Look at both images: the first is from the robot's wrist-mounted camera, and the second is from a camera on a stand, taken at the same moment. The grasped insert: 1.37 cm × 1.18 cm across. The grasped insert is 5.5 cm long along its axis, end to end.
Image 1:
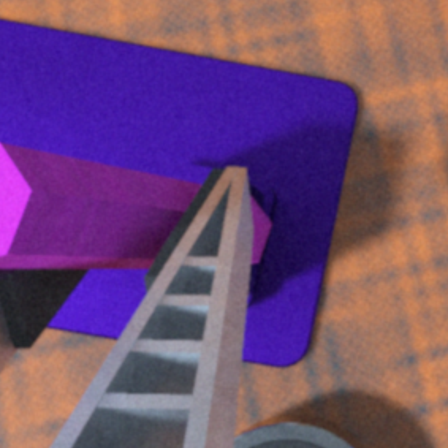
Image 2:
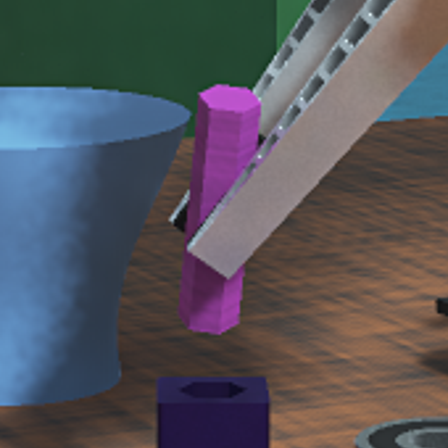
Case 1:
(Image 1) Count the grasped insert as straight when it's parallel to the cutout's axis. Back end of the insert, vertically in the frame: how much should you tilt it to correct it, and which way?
2°, up

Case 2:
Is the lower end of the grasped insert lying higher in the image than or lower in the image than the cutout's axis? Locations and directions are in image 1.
Lower

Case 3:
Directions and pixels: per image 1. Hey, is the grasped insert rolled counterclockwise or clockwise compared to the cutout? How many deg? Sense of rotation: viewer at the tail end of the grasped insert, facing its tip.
Clockwise, 9 degrees

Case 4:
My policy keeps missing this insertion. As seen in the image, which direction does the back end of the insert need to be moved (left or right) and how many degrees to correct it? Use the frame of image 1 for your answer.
Right, 17 degrees

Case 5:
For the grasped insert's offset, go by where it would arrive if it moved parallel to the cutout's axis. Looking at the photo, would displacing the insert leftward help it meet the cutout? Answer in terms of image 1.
Yes

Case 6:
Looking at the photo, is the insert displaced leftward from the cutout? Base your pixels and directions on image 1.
No
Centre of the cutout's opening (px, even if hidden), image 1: (169, 226)
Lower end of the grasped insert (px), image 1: (235, 231)
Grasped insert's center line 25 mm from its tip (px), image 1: (147, 222)
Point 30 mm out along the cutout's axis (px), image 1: (111, 207)
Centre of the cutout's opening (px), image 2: (212, 389)
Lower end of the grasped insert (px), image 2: (207, 318)
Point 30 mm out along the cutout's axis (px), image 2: (212, 256)
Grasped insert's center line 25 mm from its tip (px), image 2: (217, 220)
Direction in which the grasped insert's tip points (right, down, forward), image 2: [-0.06, 0.86, 0.50]
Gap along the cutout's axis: 12.4 mm
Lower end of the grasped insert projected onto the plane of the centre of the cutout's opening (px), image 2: (207, 372)
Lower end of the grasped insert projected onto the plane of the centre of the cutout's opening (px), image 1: (249, 237)
